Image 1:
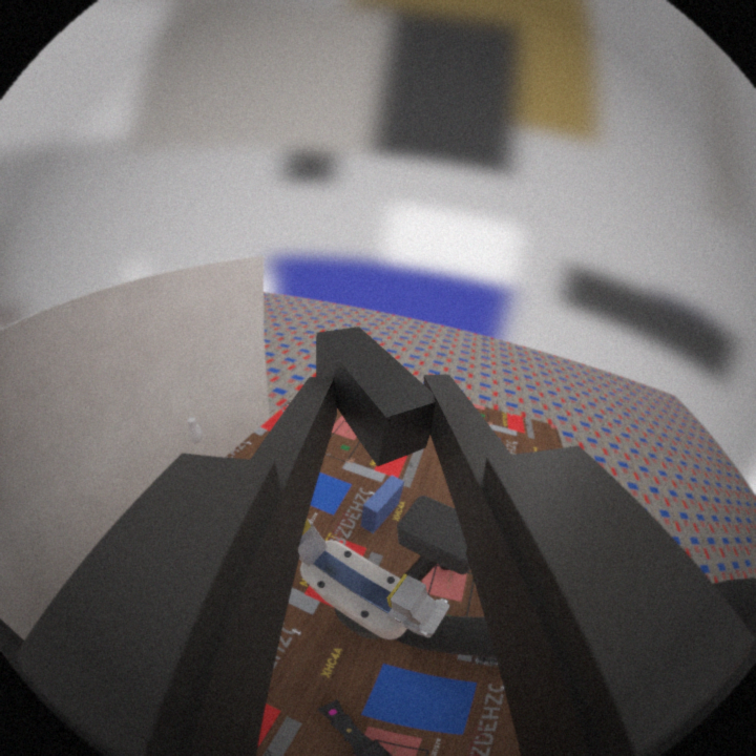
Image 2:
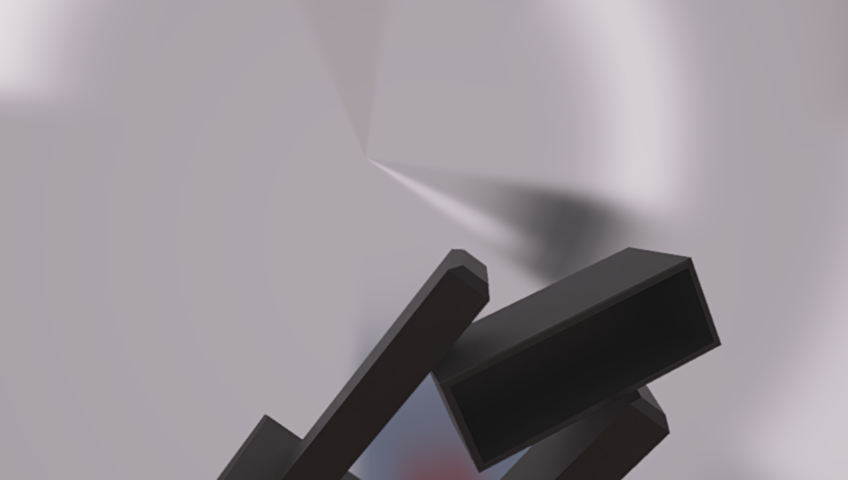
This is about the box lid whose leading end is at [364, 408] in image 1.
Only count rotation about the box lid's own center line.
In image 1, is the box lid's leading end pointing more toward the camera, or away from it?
away

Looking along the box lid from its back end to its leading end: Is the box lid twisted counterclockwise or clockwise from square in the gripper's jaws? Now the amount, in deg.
counterclockwise, 29.6°

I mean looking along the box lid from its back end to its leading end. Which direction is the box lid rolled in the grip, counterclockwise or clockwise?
counterclockwise

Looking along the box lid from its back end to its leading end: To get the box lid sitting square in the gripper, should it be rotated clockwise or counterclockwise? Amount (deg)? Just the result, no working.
clockwise, 29.6°
